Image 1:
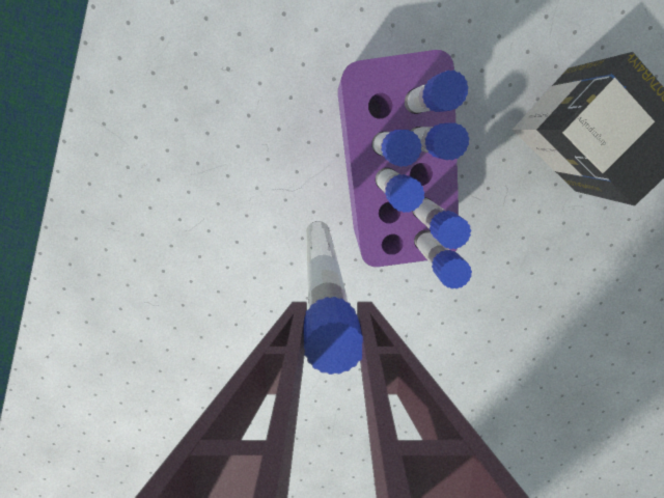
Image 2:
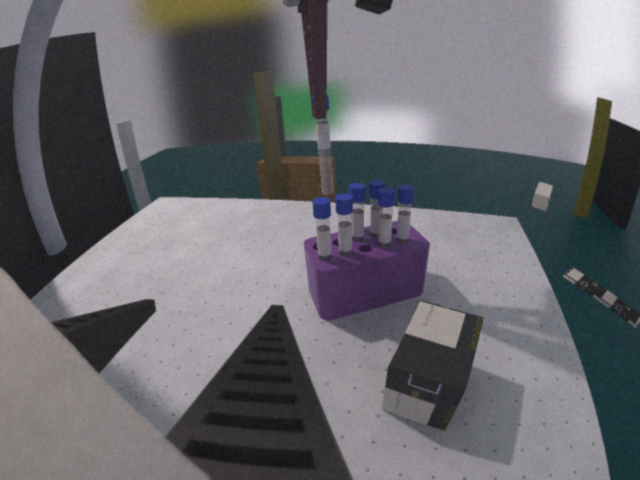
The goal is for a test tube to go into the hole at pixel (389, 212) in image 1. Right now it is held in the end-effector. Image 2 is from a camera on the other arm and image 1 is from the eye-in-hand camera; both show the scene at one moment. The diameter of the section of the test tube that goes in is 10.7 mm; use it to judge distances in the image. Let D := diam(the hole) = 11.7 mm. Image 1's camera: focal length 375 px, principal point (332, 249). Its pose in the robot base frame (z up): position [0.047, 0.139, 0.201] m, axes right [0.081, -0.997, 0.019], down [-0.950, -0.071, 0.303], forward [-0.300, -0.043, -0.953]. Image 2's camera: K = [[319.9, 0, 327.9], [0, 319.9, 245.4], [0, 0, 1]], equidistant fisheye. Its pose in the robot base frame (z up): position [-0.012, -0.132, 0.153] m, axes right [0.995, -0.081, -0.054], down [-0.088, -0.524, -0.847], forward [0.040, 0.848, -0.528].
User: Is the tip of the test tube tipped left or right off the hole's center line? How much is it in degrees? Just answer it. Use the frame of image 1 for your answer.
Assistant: left, 3°
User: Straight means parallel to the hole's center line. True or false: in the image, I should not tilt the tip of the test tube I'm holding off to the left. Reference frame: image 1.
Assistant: True
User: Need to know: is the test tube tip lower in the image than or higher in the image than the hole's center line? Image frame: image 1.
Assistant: lower
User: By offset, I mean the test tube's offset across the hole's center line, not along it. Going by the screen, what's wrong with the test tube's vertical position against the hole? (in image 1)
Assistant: It's low
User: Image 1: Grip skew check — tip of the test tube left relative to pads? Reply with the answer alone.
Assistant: yes
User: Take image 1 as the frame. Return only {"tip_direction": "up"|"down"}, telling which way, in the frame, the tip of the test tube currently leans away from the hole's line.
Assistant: {"tip_direction": "up"}
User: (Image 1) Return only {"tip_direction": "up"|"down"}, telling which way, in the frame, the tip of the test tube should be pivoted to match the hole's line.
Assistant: {"tip_direction": "down"}
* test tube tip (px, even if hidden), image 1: (317, 232)
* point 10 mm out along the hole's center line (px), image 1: (392, 217)
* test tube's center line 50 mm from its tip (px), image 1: (324, 277)
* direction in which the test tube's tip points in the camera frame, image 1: [-0.08, -0.33, 0.94]
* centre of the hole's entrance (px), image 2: (339, 242)
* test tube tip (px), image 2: (328, 192)
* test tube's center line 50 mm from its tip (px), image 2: (323, 140)
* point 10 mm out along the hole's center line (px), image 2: (338, 232)
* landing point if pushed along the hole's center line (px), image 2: (329, 223)
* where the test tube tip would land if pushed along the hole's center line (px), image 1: (318, 216)
